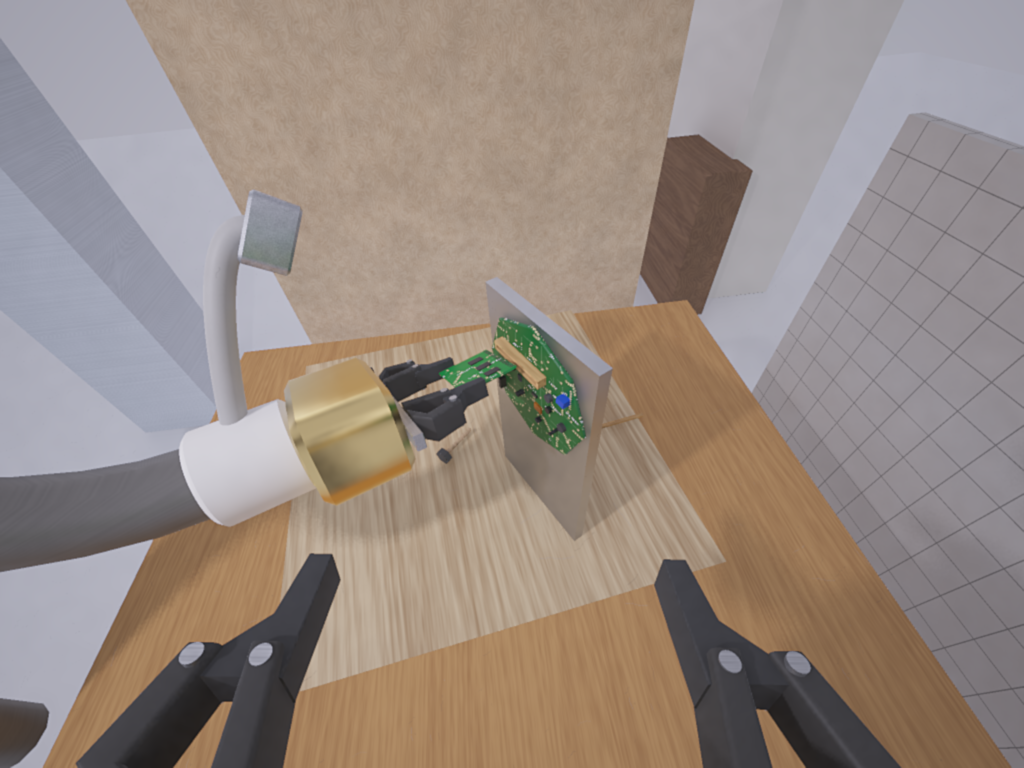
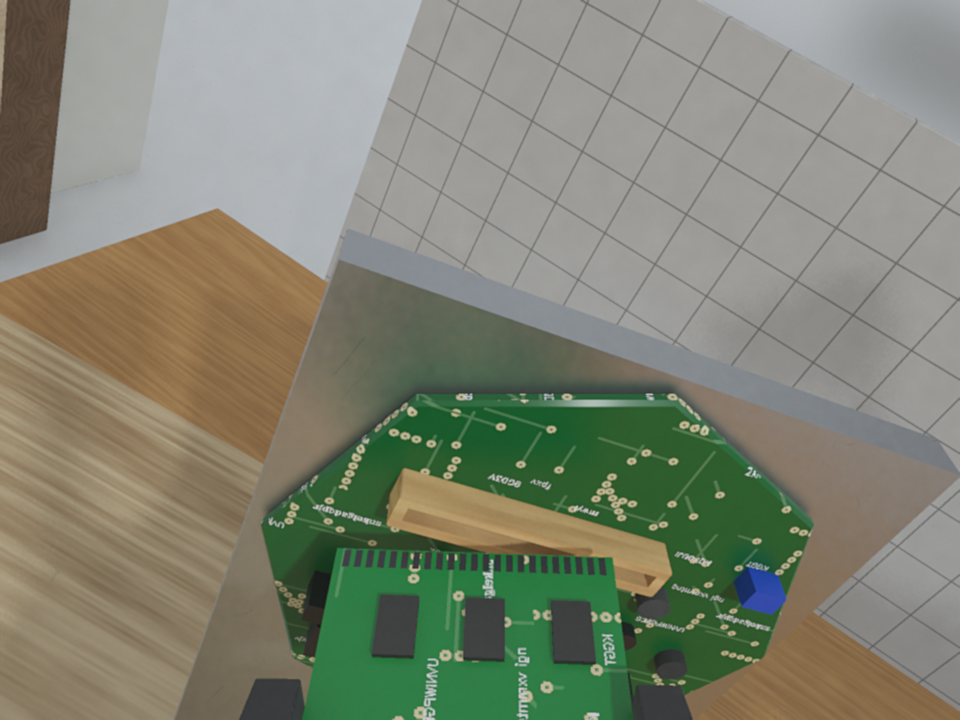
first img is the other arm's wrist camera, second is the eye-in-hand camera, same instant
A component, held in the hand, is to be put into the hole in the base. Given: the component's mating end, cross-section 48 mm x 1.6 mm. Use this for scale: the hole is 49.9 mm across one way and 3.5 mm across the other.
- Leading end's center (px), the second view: (474, 554)
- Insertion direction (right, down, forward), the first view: [0.83, -0.45, 0.33]
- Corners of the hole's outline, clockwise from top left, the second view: (408, 508), (657, 577), (647, 587), (401, 520)

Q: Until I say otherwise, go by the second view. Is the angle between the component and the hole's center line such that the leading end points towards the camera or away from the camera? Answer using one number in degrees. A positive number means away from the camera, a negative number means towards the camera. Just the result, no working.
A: -1
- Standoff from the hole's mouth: 4.8 mm

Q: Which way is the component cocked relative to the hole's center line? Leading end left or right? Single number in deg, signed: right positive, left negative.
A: 2

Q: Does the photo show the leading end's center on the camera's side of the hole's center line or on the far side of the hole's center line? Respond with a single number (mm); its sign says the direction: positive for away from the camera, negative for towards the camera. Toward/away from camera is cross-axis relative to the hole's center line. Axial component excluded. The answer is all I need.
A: -5.0

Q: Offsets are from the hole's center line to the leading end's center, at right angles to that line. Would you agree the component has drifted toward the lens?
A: Yes

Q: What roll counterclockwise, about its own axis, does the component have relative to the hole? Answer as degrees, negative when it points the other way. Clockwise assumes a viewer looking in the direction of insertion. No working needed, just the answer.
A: 22

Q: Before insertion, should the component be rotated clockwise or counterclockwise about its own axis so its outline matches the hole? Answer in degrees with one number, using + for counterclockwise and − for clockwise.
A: -22
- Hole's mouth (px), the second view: (533, 549)
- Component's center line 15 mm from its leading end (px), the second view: (471, 630)

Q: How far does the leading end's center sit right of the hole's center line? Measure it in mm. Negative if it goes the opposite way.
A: -10.5

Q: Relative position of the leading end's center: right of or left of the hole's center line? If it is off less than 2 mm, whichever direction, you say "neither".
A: Left
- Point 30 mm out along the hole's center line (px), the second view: (544, 704)
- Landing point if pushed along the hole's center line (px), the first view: (506, 355)
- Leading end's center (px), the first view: (500, 357)
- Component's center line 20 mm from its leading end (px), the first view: (477, 369)
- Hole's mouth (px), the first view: (515, 363)
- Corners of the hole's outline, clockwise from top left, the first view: (496, 343), (535, 382), (535, 385), (496, 347)
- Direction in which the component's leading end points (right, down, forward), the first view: [0.84, -0.46, 0.30]
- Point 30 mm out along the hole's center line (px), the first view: (479, 382)
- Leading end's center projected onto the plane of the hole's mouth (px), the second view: (474, 533)
